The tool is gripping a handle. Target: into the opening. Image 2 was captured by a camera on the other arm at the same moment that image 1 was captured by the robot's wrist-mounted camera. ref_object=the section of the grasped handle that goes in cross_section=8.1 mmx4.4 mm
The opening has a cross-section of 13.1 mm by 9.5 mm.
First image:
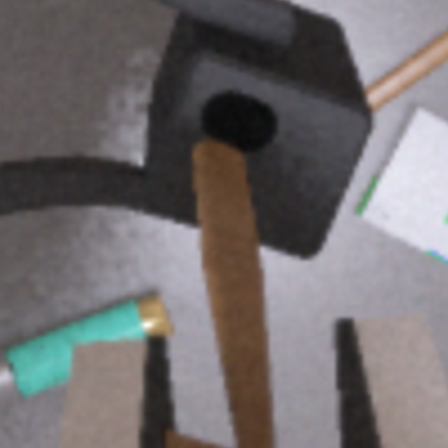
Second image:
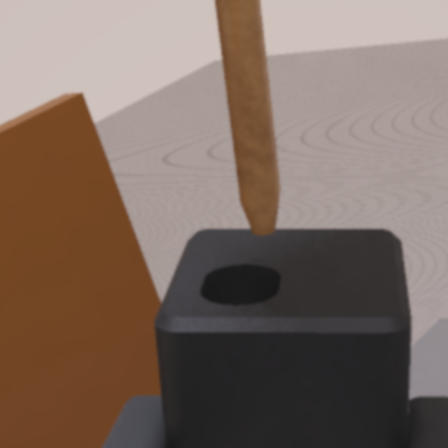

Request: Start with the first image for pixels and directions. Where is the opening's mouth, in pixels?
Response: [239, 121]

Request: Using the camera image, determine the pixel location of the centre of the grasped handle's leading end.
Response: [217, 151]

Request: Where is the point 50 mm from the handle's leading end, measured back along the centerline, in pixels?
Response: [231, 255]

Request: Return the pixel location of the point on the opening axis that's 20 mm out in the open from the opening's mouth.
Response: [243, 163]

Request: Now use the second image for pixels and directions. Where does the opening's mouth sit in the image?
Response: [241, 284]

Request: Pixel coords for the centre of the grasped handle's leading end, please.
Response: [264, 228]

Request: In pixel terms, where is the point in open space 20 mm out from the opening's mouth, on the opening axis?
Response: [232, 119]

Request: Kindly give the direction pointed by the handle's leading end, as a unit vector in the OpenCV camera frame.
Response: [0.08, 0.88, 0.46]

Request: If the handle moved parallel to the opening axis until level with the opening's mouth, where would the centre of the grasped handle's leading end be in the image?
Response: [267, 293]

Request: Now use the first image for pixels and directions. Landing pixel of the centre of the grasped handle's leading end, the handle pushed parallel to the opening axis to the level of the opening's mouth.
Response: [216, 134]

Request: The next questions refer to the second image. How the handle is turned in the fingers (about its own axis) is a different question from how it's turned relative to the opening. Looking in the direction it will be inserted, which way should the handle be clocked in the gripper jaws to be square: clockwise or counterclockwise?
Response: Counterclockwise

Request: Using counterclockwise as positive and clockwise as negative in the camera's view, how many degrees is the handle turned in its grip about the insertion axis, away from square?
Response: -24.5°

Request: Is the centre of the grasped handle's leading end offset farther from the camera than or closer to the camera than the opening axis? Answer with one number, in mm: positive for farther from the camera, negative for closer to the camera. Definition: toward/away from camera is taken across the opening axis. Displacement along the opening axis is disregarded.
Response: -3

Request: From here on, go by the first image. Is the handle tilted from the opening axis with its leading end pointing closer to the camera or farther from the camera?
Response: Farther

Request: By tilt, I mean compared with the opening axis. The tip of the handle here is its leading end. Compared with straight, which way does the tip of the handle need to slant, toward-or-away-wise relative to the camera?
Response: Toward the camera
